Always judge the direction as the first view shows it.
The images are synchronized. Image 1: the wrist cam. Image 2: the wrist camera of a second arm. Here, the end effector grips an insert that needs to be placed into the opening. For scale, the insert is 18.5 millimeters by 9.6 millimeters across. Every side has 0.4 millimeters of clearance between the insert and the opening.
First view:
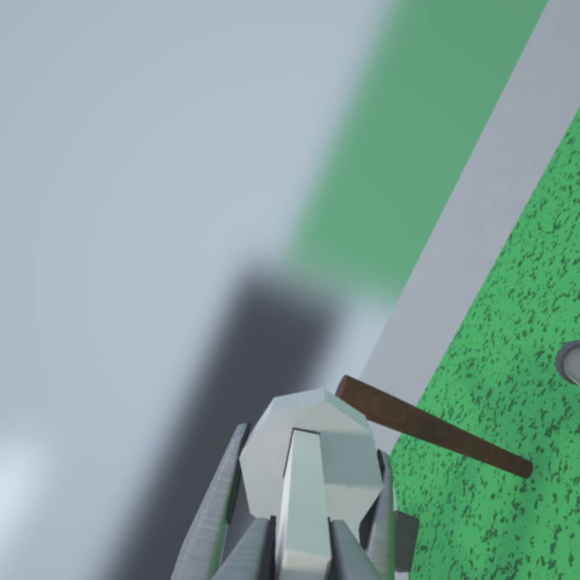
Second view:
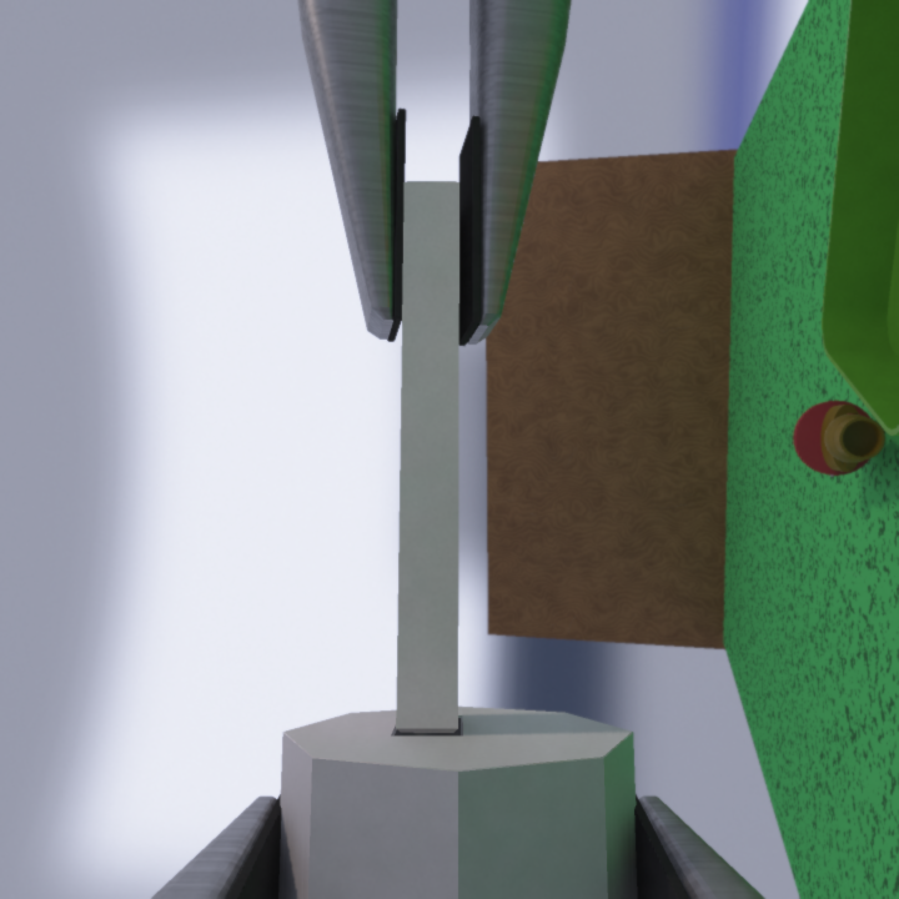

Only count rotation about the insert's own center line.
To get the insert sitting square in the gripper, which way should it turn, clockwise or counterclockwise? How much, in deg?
counterclockwise, 10.0°
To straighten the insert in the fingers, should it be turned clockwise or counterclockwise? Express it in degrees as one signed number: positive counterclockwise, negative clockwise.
10.0
